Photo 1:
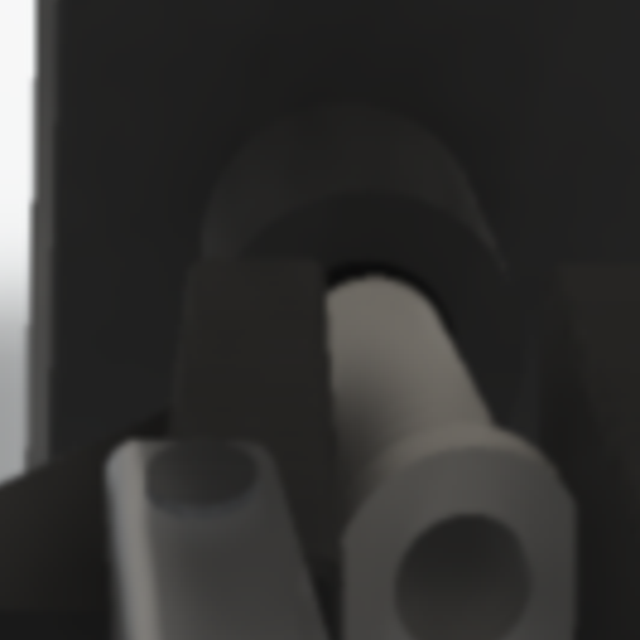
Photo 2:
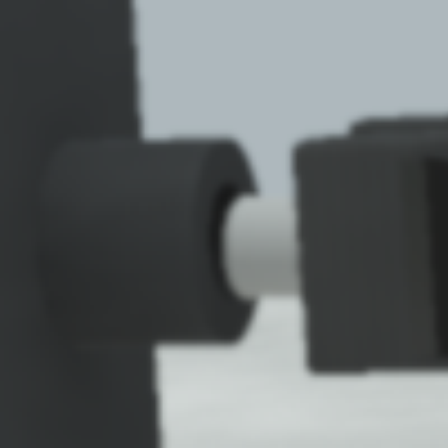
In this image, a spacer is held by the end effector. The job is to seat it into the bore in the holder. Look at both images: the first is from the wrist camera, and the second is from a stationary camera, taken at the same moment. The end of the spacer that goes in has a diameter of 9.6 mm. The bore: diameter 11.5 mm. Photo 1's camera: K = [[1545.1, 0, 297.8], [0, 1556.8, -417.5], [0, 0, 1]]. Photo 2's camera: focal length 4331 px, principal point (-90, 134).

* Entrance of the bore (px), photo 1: (364, 353)
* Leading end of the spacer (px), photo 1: (368, 358)
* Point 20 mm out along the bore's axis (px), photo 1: (406, 558)
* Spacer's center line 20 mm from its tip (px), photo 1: (453, 561)
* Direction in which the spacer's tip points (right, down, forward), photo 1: [-0.16, 0.01, 0.99]
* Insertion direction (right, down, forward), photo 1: [-0.06, -0.01, 1.00]
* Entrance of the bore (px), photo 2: (229, 241)
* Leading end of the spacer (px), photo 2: (246, 246)
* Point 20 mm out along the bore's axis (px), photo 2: (430, 236)
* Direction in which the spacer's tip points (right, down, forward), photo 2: [-0.87, 0.01, 0.50]
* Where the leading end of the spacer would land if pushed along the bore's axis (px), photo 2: (229, 247)
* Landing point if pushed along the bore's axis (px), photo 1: (365, 344)
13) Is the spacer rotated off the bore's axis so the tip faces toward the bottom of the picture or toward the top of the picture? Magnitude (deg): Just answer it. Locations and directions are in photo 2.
Up, 1 deg
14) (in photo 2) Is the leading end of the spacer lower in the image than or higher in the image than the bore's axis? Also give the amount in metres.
Lower, 0.001 m
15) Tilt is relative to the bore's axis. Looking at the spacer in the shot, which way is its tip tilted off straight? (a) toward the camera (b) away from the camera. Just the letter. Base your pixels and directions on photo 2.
b
